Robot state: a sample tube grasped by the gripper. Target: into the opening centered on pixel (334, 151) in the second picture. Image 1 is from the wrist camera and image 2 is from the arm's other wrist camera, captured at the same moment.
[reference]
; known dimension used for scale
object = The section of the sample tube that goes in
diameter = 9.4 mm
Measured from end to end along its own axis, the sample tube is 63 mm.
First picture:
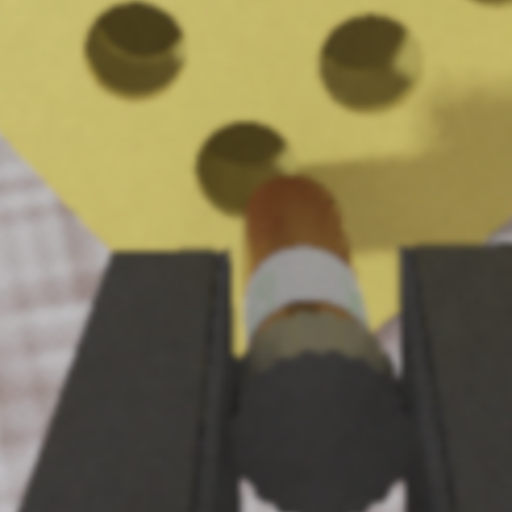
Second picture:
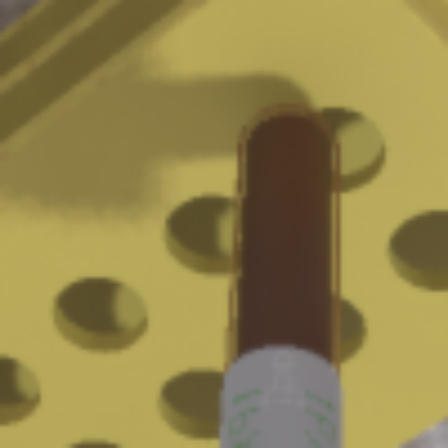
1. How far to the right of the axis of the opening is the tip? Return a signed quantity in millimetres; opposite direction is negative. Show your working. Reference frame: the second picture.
Tip at (289, 138), opening at (334, 151)
Gap along the axis ≈ 3.6 mm
Pushed straight in, it lands at (289, 116)
Its miss has a component of 45.0 px left
Scale that way ≈ 10.46 px/mm
Offset = 45.0 / 10.46 = 4.3 mm
So: -4.3

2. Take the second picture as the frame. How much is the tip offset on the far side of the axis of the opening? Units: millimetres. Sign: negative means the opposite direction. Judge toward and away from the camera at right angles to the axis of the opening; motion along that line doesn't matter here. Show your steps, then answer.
The second picture: tip at (289, 138), opening at (334, 151)
The first picture: tip at (291, 220), opening at (245, 170)
Let g be the gap along the axis, d the offset away from the second picture's camera, and s the offset to the right in the second picture
s ≈ -4.3 mm
In the second picture it looks -1.2 mm out along the axis: 0.57 g + 0.82 d + 0.02 s = -1.2
In the first picture it looks 4.8 mm out along the axis: 0.29 g - 0.96 d - 0.01 s = 4.8
Solving: g = 3.6 mm, d = -3.9 mm
So: -3.9

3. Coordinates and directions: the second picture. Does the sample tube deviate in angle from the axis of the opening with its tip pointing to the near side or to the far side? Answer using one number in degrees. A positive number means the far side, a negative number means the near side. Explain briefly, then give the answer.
If it were straight, the sample tube would be seen about 34° from end-on
It's seen about 40° from end-on
Its tail end leans 40 - 34 = 6° to the far side, so its tip points to the near side
So: -6
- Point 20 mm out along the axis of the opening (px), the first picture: (247, 238)
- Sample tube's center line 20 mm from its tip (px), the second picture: (284, 290)
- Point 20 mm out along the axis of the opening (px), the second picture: (336, 282)
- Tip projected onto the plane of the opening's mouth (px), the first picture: (290, 208)
